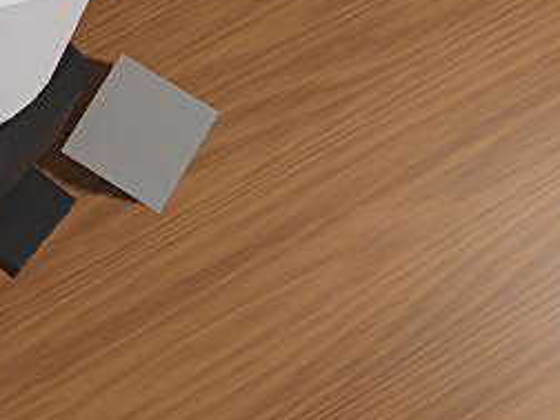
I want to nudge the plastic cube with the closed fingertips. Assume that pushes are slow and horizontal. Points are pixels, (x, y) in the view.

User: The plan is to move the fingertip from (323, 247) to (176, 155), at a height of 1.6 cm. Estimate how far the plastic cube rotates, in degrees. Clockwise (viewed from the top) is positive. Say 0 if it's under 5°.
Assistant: 0
